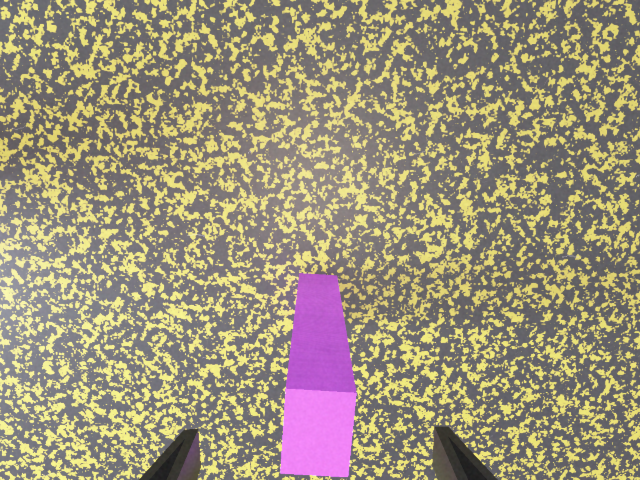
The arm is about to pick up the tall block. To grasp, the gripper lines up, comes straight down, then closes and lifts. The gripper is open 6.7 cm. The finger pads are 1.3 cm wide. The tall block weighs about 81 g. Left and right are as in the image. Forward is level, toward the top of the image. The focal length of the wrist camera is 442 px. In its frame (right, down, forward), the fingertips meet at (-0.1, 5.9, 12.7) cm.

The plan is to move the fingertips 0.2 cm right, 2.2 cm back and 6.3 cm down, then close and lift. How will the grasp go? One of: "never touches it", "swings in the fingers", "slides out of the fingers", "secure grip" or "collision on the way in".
secure grip

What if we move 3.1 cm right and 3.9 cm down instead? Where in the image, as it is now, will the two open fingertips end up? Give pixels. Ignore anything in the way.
(308, 377) and (487, 375)

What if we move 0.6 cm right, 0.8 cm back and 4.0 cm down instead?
(243, 395) and (420, 393)
